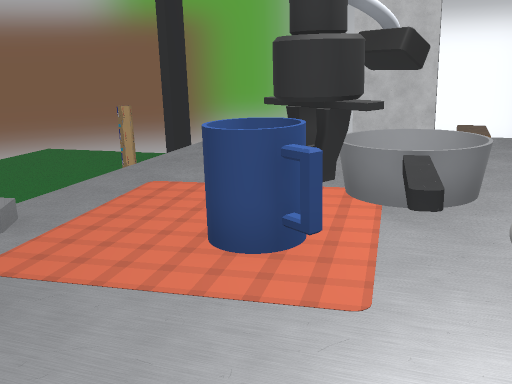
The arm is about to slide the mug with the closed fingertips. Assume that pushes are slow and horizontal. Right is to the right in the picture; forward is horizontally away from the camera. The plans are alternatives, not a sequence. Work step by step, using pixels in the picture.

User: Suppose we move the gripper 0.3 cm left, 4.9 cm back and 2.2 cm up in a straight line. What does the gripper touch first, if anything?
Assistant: Path of the gripper's tip: (318, 179) to (322, 164)
Height above the table: 3.7 cm to 5.9 cm
After 1.3 cm, a finger hits the mug at (289, 118).
Answer: The mug

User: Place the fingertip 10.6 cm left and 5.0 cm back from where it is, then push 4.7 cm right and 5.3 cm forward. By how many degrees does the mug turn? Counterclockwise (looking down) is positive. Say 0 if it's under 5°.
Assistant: Center of mass: (260, 190)
Path: (180, 199) to (247, 180)
Looking along the push, its line passes 3.4 cm left of the center of mass.
Pushing on the left turns it clockwise.
Answer: -44
